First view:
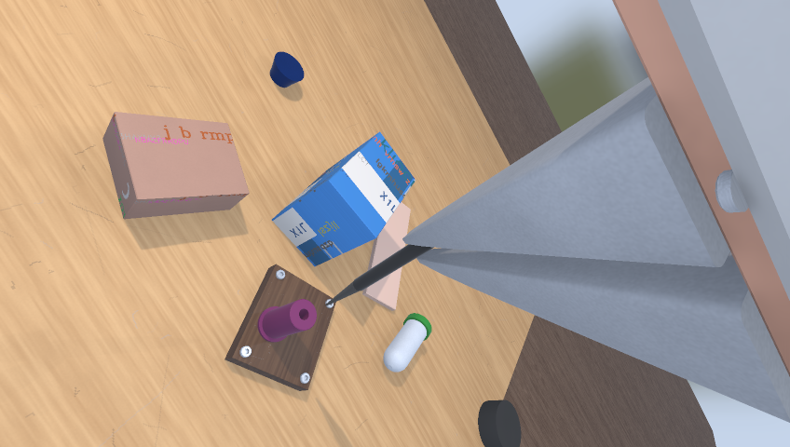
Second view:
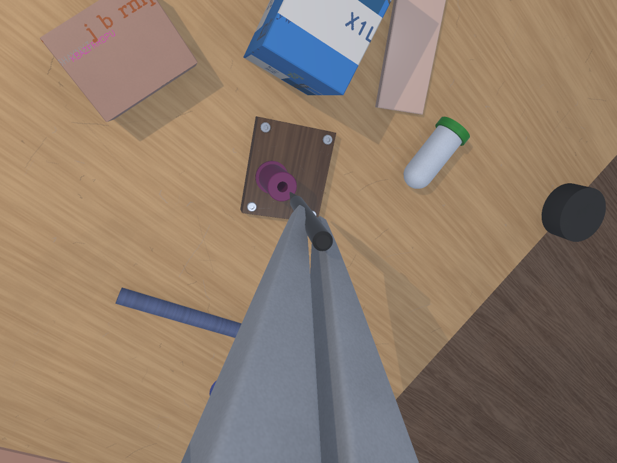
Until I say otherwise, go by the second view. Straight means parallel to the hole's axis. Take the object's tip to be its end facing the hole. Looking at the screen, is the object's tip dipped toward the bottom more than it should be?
Yes

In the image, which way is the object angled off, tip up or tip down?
Tip down

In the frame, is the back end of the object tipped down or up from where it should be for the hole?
up

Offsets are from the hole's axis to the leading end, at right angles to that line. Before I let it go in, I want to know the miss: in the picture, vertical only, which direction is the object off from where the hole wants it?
Up

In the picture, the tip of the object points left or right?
right

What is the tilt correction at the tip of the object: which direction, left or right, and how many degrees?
Left, 7.9°
